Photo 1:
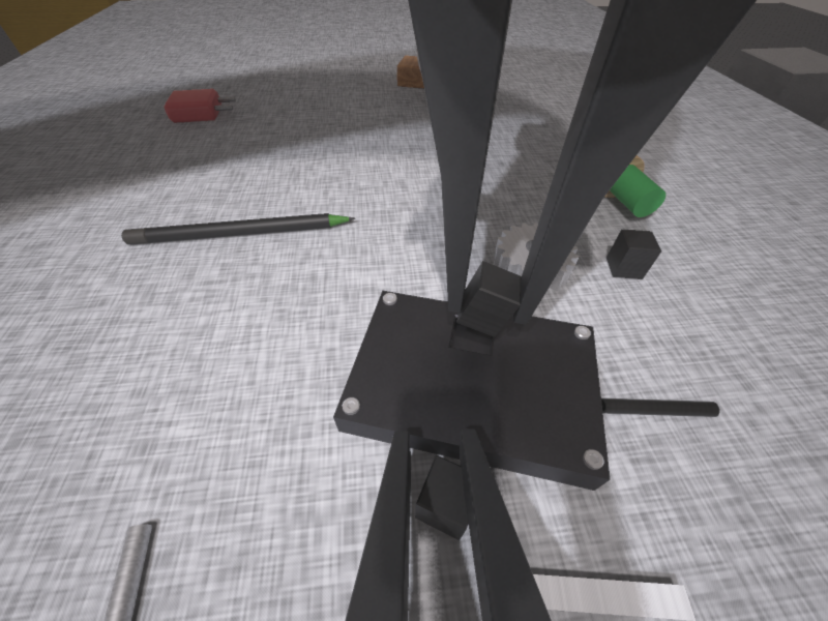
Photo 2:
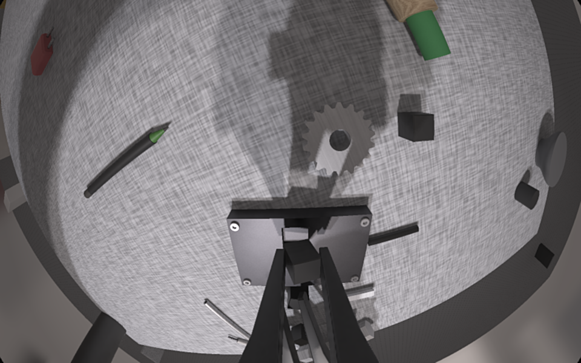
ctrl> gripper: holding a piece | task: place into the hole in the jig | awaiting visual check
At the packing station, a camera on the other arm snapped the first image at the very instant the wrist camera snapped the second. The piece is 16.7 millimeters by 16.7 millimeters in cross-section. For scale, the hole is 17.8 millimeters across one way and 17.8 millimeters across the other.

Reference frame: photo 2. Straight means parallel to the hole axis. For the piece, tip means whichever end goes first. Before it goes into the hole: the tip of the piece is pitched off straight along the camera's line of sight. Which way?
Away from the lens
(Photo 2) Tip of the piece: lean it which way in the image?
Right
